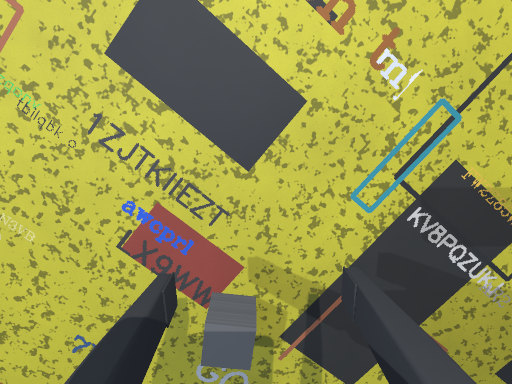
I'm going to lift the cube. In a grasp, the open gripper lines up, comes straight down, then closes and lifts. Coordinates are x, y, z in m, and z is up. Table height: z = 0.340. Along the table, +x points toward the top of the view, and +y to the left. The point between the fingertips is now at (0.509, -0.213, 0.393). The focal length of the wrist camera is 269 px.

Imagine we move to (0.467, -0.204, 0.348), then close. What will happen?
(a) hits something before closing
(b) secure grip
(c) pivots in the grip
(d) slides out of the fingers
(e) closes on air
b

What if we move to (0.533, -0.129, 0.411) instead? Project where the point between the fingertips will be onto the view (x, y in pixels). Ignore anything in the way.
(39, 256)

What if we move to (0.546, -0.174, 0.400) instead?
(165, 216)
